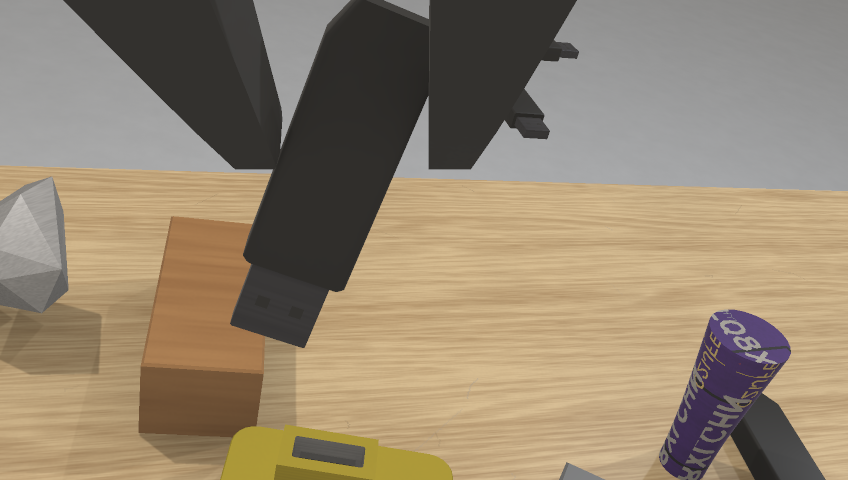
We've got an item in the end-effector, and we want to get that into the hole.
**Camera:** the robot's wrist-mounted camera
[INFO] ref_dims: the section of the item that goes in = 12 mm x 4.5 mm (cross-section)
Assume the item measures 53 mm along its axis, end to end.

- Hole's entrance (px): (329, 451)
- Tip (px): (268, 330)
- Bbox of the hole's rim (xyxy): [291, 435, 365, 468]
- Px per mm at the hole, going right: 5.8
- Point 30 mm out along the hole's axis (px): (357, 317)
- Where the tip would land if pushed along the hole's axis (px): (253, 438)
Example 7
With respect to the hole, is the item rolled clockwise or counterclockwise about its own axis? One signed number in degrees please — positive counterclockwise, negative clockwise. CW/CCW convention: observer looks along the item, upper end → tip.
+2
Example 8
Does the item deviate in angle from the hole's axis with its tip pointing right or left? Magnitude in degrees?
11 degrees left
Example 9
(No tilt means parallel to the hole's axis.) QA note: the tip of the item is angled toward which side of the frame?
Left
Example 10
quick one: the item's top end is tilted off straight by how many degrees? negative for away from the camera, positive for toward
-10°
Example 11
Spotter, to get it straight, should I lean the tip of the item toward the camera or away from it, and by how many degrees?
Away from the camera, 10°
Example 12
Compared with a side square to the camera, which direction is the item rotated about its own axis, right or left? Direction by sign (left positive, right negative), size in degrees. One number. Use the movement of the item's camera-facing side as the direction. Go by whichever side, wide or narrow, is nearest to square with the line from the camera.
-6
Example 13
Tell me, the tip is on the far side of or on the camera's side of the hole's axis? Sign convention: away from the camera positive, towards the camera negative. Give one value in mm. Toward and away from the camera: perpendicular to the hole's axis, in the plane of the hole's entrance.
+0.5
